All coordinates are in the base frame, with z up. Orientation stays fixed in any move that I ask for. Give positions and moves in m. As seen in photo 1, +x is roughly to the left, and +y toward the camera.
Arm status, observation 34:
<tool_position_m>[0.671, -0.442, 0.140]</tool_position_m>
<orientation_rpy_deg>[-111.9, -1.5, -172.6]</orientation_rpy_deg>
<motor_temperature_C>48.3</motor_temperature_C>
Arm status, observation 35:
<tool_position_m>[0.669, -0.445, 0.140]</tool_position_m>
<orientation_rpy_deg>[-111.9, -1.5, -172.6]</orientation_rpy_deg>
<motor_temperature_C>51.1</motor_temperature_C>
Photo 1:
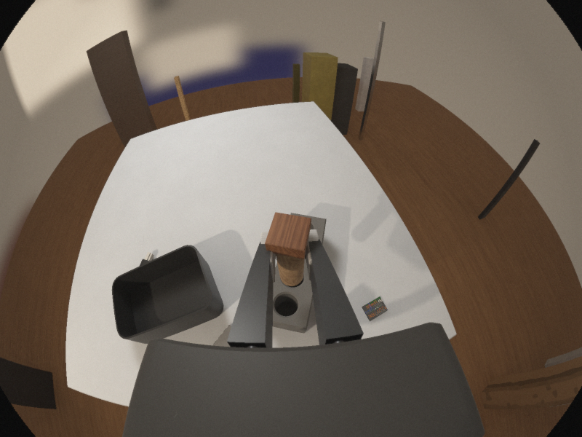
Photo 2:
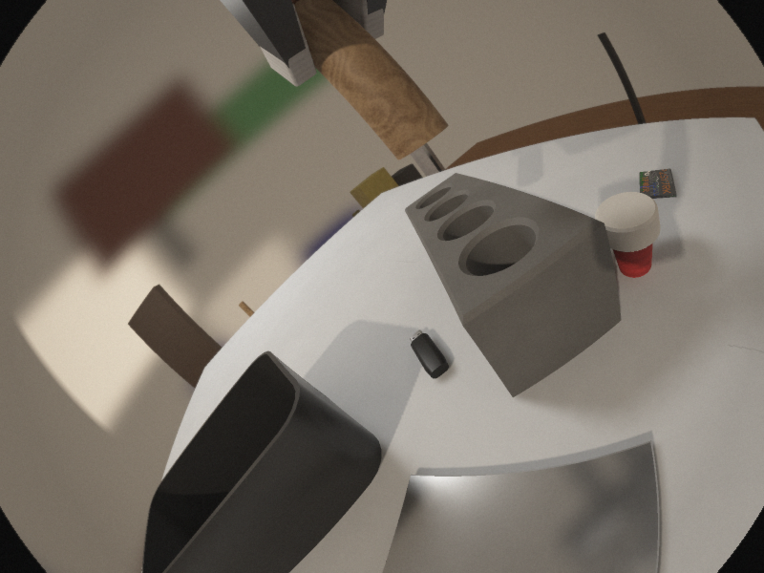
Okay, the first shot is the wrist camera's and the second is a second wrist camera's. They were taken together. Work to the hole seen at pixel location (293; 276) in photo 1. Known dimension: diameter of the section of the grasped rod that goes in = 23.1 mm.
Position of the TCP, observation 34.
[0.671, -0.442, 0.140]
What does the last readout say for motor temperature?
51.1 C
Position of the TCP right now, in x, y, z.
[0.669, -0.445, 0.140]
